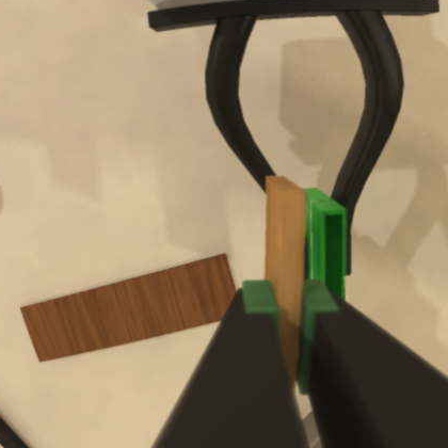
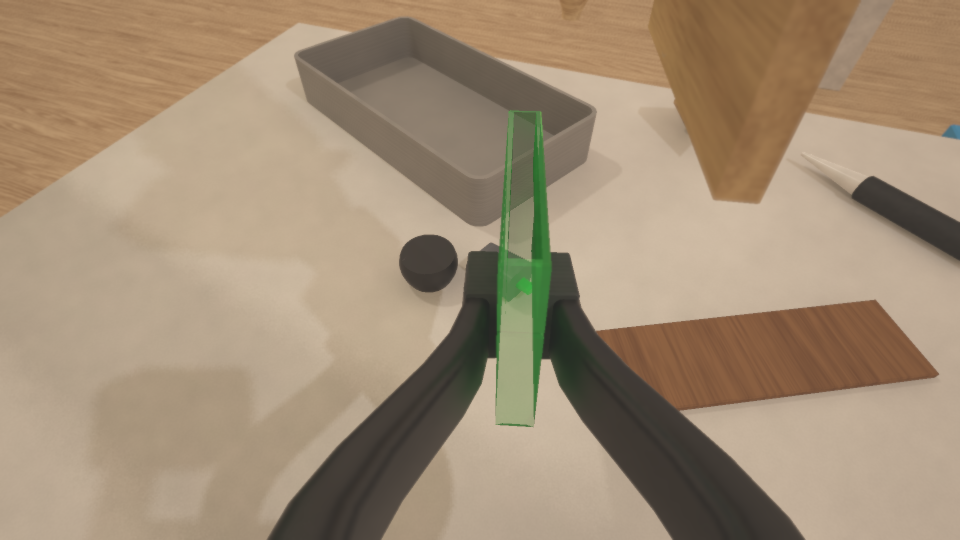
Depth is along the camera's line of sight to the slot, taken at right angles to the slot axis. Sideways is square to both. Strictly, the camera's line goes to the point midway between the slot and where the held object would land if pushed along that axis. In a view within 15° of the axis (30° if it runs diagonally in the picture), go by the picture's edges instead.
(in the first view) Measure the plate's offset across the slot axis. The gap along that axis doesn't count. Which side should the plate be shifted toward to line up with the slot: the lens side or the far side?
the far side
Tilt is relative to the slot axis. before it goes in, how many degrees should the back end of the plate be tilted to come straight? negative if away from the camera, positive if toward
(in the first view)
-3°
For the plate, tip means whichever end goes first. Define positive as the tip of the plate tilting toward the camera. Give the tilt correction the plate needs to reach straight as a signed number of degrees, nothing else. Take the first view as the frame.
3
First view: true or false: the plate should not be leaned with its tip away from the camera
true
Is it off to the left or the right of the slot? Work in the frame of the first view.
left
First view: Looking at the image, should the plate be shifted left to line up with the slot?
No
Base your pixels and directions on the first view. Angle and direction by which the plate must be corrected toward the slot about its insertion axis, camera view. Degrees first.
4° counterclockwise
